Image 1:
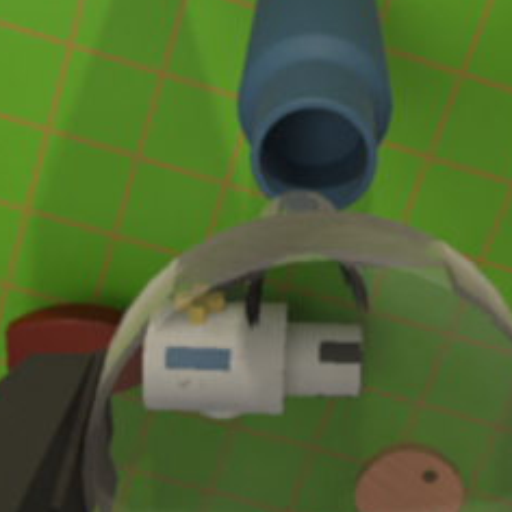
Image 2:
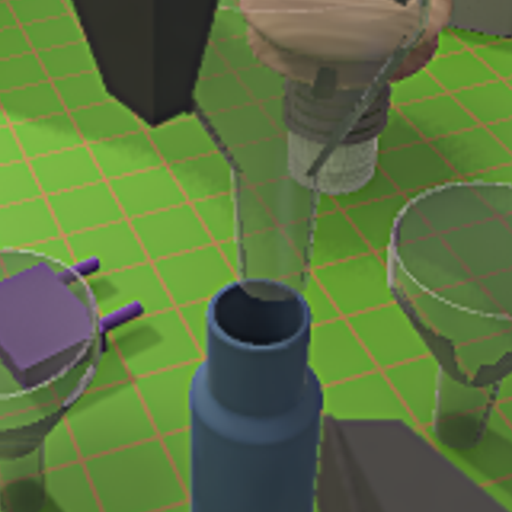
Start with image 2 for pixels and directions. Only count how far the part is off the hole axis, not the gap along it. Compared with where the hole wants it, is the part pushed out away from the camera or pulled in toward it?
Pulled in
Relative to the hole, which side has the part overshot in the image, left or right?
Right
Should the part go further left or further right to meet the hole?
left
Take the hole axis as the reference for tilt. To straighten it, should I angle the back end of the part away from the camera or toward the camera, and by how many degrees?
Toward the camera, 6 degrees
